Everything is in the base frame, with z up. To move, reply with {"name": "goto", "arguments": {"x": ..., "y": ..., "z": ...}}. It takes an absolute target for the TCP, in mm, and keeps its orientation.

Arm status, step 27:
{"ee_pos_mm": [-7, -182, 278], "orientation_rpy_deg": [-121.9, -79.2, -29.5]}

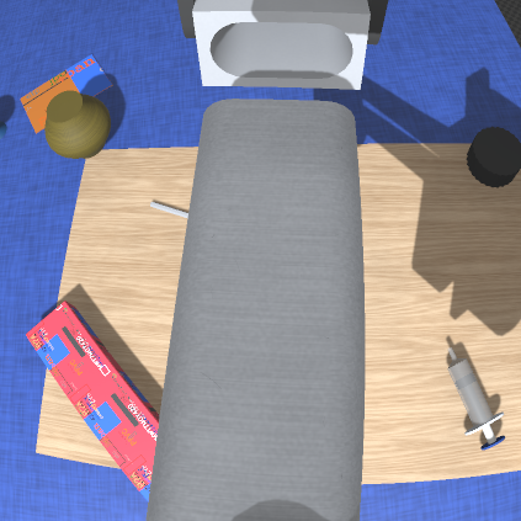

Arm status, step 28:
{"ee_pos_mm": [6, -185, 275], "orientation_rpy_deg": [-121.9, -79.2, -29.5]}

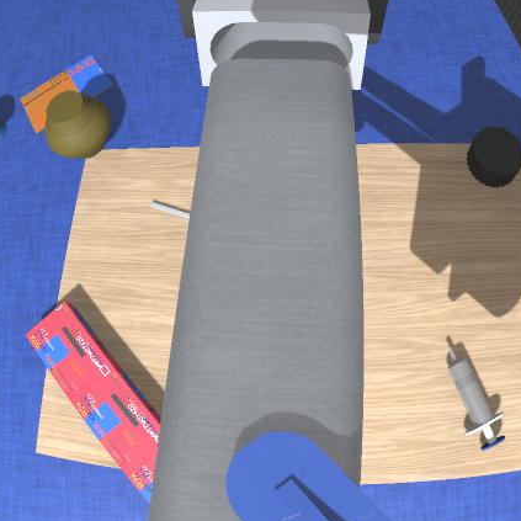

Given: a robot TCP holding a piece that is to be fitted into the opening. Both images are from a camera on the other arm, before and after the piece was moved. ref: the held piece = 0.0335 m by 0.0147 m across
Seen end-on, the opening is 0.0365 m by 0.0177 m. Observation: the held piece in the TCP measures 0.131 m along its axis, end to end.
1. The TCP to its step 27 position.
{"name": "goto", "arguments": {"x": -7, "y": -182, "z": 278}}

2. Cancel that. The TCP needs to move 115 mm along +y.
{"name": "goto", "arguments": {"x": 6, "y": -70, "z": 275}}
